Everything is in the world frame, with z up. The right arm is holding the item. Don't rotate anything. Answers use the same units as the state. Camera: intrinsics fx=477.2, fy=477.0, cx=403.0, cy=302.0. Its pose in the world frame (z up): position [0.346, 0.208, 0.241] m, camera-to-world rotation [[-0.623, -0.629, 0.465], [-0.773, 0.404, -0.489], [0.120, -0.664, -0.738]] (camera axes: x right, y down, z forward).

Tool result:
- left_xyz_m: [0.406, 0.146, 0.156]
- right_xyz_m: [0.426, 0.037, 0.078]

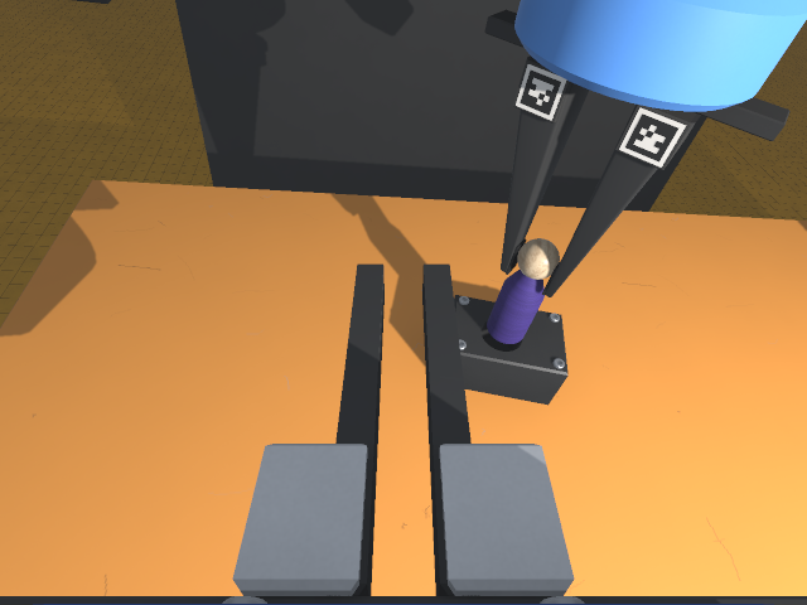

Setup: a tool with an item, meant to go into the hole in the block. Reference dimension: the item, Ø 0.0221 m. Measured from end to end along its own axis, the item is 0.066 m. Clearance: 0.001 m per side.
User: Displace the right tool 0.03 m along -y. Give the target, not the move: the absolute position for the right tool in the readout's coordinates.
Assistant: [0.426, 0.007, 0.078]

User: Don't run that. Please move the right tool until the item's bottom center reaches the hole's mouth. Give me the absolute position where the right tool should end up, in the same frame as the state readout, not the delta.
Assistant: [0.425, 0.040, 0.075]
